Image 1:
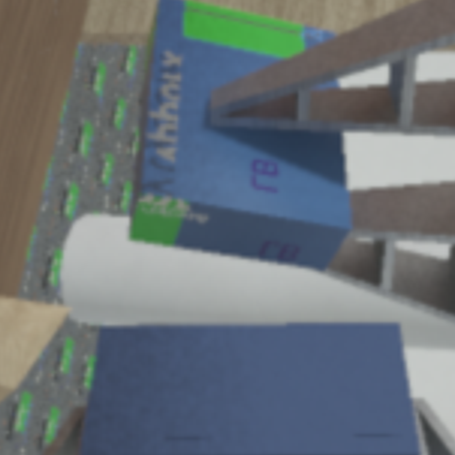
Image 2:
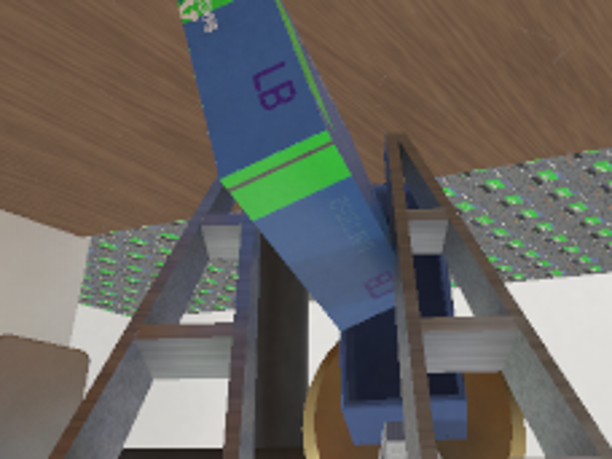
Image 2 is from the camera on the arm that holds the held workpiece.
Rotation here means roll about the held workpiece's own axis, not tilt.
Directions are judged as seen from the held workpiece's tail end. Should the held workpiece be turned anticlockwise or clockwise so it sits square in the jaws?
Clockwise
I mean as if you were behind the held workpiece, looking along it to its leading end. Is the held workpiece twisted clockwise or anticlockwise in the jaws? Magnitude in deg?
Anticlockwise, 17°
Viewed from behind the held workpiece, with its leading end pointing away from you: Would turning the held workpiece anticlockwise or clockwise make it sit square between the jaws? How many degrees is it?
Clockwise, 17°
